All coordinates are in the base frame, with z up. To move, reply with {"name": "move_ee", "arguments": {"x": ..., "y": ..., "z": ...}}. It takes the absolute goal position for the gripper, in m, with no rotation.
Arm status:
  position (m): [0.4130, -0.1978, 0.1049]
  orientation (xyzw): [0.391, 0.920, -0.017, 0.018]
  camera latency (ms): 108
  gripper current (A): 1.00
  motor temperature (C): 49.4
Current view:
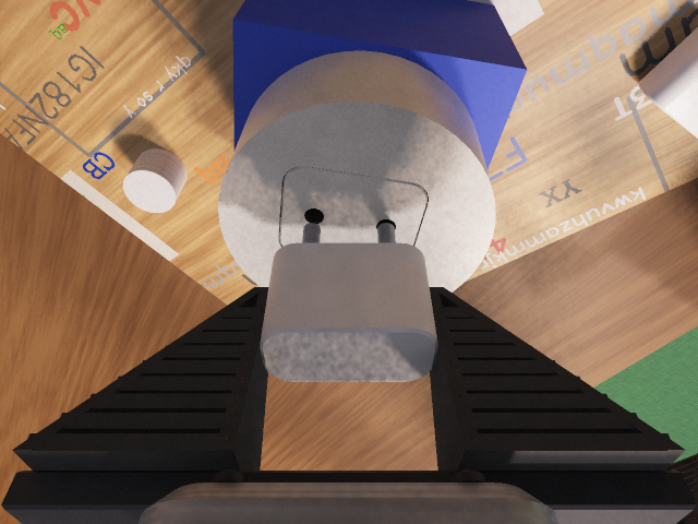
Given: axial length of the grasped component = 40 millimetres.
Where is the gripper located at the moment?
[0.4130, -0.1978, 0.1049]
